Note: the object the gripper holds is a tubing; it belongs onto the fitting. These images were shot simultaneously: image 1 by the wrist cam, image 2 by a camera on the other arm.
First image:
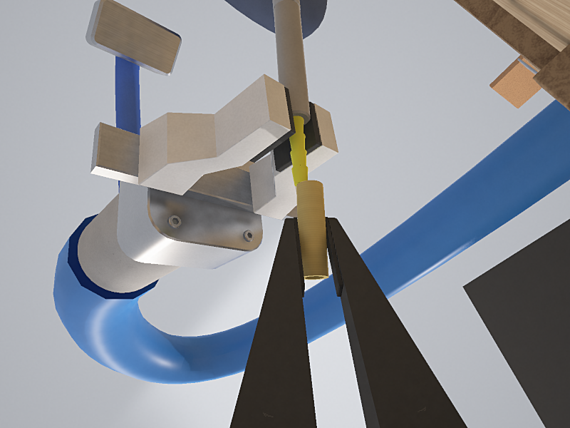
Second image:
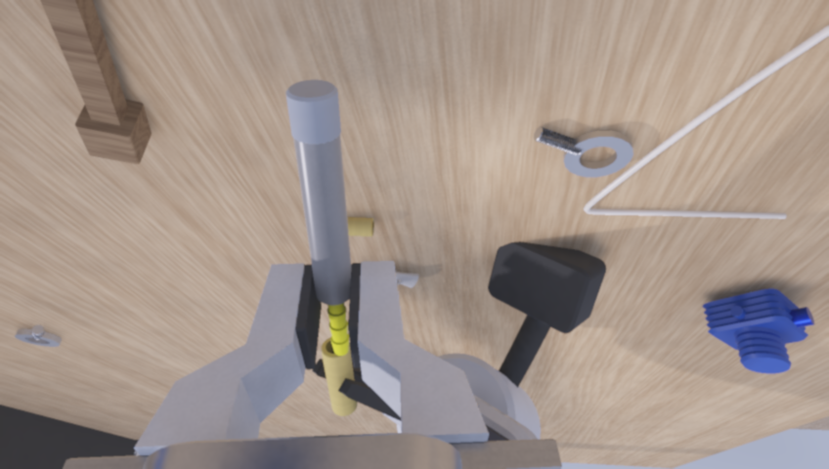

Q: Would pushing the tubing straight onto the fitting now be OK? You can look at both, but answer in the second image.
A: No. Move the tubing 1.6 mm to the right and 2.1 mm nearer to the camera. Then push it straight on.
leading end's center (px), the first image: (309, 185)
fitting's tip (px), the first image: (301, 184)
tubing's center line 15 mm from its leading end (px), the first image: (311, 231)
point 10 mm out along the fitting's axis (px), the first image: (303, 215)
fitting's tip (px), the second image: (341, 350)
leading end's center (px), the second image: (335, 346)
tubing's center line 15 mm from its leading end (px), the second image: (340, 378)
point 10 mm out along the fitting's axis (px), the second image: (343, 371)
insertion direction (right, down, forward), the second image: [0.01, -0.79, -0.62]
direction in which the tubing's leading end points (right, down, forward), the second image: [-0.02, -0.80, -0.60]
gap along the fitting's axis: 0.3 mm
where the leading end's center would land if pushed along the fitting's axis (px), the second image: (335, 345)
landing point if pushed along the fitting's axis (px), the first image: (309, 184)
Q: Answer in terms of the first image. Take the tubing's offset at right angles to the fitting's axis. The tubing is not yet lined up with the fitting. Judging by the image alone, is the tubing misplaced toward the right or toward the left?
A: Toward the right
